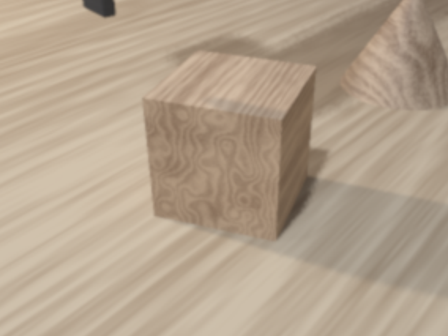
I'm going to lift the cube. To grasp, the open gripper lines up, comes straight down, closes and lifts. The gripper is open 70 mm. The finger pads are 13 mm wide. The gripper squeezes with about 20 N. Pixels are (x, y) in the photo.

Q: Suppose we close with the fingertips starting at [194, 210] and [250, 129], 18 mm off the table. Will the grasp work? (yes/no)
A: yes
